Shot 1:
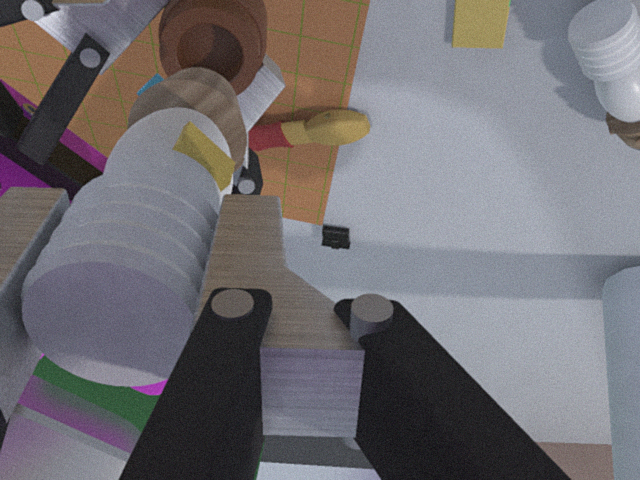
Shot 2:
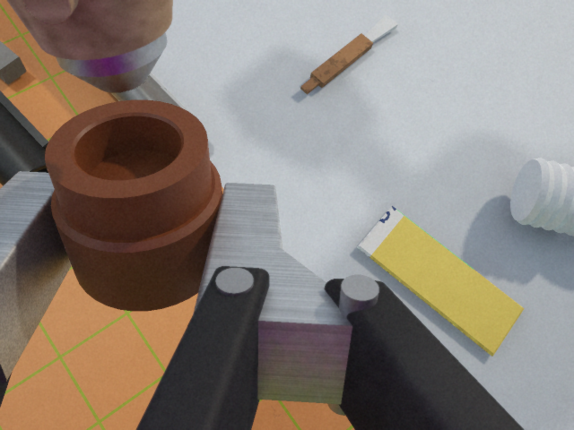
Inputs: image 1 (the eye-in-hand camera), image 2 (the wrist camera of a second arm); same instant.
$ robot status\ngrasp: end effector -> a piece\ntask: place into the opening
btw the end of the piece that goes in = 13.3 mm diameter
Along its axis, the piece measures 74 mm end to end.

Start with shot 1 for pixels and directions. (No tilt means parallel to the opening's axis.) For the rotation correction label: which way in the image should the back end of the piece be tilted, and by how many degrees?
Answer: Right, 4°
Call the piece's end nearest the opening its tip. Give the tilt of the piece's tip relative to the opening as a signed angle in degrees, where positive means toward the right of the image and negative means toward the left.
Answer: +4°
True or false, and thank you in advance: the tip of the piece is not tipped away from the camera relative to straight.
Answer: False
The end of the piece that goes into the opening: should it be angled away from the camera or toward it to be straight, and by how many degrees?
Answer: Toward the camera, 3°
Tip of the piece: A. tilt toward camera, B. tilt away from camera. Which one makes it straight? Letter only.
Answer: A
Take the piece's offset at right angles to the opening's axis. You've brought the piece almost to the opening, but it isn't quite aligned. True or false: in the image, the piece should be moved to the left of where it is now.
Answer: True
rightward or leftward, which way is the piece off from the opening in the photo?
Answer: rightward
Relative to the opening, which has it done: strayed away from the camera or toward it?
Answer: away
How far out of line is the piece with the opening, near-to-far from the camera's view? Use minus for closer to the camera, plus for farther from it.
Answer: +2.3 mm
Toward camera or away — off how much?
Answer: 2.3 mm away from the camera.
